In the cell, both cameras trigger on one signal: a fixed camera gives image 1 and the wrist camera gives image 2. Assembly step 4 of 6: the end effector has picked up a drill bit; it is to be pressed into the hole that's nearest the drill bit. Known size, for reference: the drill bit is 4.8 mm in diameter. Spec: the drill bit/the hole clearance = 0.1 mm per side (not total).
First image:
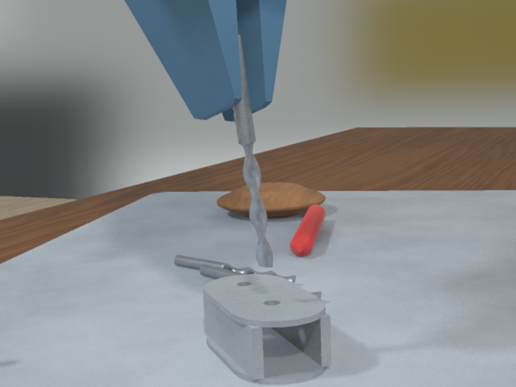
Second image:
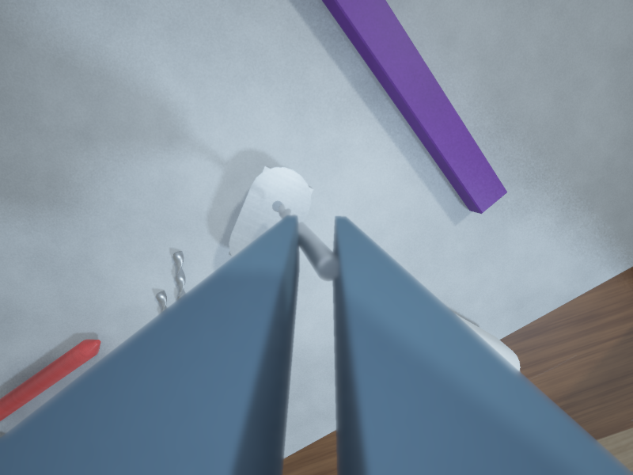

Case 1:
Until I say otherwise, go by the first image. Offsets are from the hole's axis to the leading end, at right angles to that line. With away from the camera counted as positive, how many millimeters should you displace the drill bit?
2.0 mm

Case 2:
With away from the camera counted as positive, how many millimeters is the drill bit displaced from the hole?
-2.0 mm

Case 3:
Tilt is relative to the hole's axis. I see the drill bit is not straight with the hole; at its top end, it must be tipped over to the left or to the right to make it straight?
It must be tipped to the right.

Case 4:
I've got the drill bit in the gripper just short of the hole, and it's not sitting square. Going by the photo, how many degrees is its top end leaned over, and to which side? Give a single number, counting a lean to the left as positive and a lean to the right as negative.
6°

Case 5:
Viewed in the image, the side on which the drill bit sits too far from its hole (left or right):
Left

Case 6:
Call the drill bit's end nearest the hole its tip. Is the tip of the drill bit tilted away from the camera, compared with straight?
Yes

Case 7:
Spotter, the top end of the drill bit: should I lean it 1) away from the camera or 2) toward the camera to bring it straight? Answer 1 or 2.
1

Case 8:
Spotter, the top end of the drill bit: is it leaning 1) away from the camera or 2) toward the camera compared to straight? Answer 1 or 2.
2
